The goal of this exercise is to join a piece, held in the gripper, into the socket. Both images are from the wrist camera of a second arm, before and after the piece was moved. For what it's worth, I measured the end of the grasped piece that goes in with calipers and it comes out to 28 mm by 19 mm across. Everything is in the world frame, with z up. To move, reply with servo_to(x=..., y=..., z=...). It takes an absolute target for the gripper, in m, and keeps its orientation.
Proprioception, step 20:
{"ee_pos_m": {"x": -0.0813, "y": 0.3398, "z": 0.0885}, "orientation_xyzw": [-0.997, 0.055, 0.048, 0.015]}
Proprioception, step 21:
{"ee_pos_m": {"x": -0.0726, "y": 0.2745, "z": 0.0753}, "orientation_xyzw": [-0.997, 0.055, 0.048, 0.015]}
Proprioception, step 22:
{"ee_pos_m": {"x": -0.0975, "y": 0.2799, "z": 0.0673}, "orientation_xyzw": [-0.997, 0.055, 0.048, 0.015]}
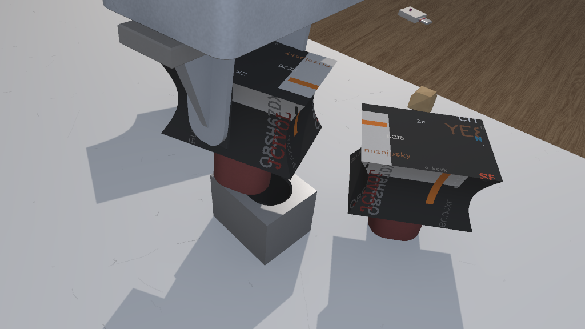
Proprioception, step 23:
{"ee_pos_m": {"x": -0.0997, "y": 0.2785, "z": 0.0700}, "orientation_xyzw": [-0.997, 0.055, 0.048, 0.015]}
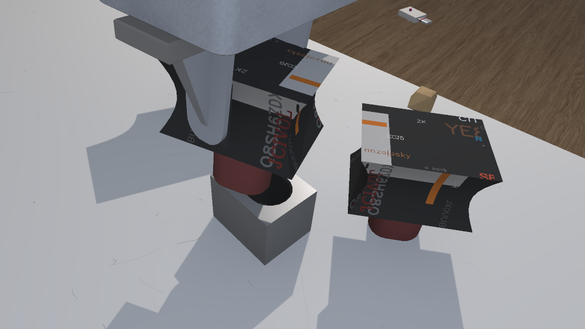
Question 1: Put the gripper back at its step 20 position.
servo_to(x=-0.0813, y=0.3398, z=0.0885)

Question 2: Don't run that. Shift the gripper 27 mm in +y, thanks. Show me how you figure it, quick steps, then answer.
Now at {"x": -0.0997, "y": 0.2785, "z": 0.0700}
Move by {"x": 0.0000, "y": 0.0270, "z": 0.0000}
x: -0.0997 + 0.0000 = -0.0997
y: 0.2785 + 0.0270 = 0.3055
z: 0.0700 + 0.0000 = 0.0700
Final answer: servo_to(x=-0.0997, y=0.3055, z=0.0700)
